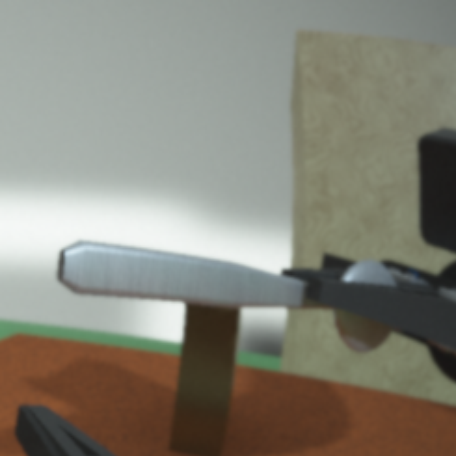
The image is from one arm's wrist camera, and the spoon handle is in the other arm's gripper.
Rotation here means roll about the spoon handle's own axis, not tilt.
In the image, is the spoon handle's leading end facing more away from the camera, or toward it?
toward
